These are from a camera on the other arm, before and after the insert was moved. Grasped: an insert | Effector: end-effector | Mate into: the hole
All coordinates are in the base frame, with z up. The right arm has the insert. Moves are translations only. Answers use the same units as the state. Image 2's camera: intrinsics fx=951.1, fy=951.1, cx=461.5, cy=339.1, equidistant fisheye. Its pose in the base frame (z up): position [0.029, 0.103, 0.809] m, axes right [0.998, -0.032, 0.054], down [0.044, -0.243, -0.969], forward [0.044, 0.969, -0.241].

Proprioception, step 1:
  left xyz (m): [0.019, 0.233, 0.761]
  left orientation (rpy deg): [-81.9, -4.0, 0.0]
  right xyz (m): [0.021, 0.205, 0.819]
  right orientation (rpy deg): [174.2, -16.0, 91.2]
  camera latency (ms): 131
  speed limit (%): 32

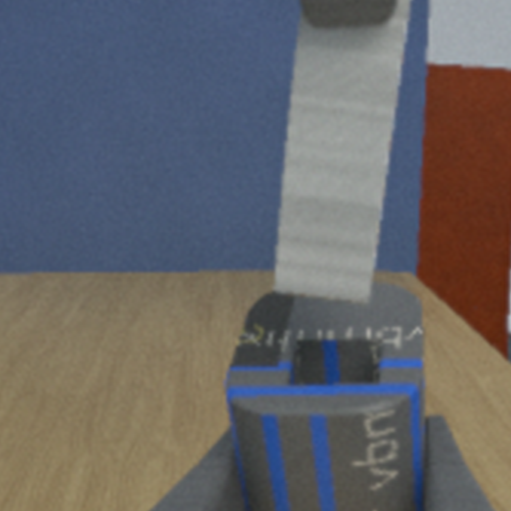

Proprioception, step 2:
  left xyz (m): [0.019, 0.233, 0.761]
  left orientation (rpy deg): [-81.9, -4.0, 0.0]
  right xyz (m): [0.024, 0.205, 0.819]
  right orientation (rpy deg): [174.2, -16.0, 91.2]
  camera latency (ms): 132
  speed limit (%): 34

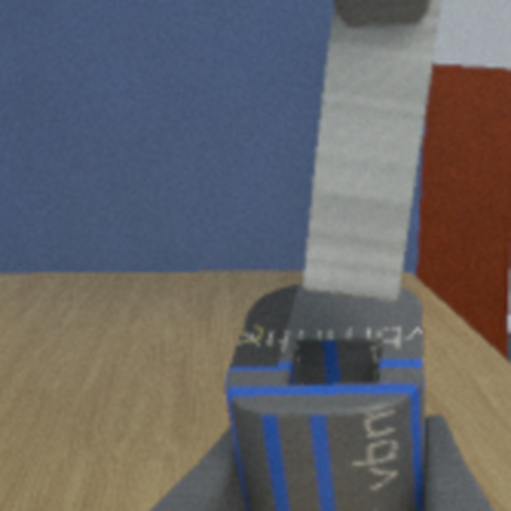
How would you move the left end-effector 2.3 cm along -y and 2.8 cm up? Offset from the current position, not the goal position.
[0.000, -0.023, 0.028]
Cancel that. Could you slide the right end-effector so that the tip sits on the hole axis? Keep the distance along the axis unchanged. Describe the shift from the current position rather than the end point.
[-0.003, 0.003, 0.001]
